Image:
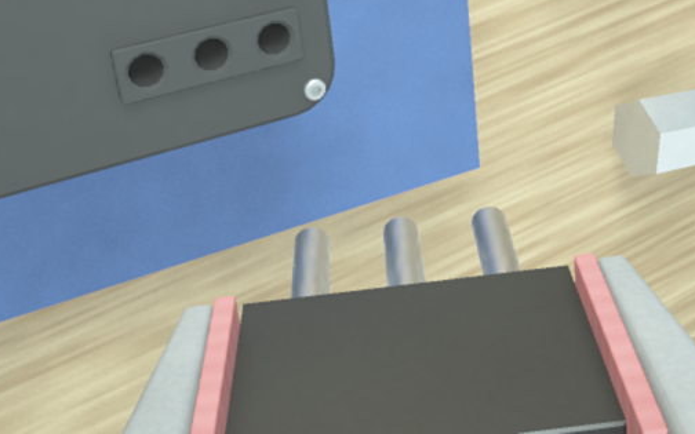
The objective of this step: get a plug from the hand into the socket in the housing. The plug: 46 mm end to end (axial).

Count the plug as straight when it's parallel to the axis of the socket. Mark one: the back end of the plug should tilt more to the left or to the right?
right
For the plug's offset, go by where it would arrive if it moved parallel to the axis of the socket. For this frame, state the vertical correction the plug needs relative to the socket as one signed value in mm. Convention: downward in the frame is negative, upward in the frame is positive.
+5.2 mm
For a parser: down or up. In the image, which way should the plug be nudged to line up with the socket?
up
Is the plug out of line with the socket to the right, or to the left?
right
